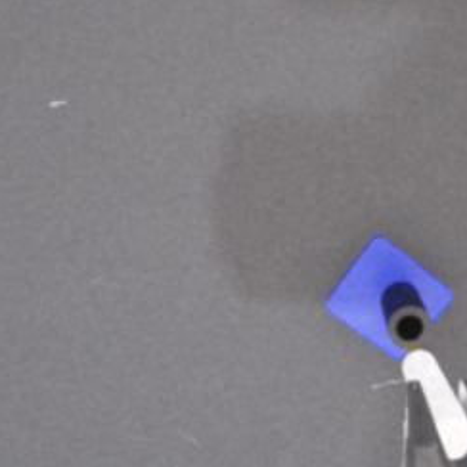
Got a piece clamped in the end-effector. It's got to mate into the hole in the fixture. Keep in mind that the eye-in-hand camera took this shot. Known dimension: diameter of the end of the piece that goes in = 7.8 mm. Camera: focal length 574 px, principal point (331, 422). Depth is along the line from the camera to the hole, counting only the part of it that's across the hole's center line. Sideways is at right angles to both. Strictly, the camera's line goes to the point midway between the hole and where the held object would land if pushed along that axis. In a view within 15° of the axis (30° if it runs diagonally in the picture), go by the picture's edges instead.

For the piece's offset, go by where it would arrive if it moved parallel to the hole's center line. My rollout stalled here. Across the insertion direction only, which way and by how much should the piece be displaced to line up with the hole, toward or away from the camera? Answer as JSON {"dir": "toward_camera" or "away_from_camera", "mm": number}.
{"dir": "toward_camera", "mm": 4}
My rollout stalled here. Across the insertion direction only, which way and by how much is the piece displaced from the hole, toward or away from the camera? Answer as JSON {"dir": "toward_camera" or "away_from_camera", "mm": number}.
{"dir": "away_from_camera", "mm": 4}
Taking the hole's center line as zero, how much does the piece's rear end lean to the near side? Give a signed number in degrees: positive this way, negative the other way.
7
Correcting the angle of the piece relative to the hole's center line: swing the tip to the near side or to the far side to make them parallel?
Near side
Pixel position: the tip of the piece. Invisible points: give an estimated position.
(408, 343)
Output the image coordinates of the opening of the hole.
(409, 328)
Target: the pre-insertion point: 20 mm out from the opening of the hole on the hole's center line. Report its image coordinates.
(418, 354)
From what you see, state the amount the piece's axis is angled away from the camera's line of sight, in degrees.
16
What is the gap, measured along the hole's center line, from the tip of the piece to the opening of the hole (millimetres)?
2
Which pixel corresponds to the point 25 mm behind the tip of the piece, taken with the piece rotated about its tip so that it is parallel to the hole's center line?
(419, 379)
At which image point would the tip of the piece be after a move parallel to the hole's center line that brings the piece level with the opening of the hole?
(407, 340)
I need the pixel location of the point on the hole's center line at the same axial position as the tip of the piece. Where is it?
(410, 330)
